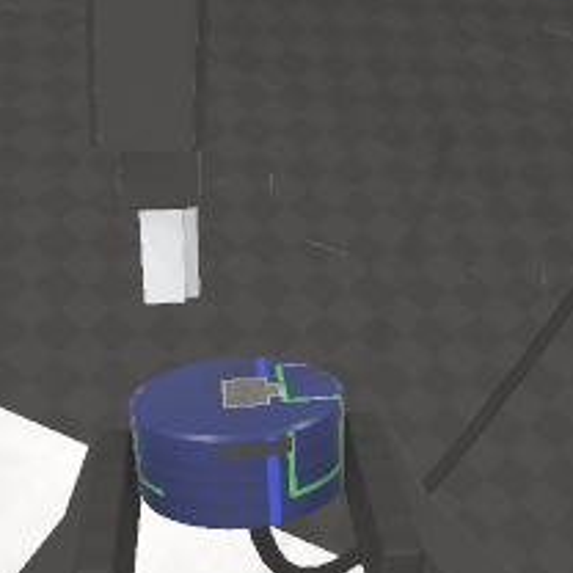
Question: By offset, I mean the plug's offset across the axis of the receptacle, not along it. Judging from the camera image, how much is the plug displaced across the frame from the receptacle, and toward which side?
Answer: 12.2 mm toward the left
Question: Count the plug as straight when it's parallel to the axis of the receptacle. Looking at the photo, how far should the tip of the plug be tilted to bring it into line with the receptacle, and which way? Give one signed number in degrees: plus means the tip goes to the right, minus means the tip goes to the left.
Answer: 3°
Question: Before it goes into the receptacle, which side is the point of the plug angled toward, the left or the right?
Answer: It's angled toward the left.
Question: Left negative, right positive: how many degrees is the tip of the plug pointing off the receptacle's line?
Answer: -3°
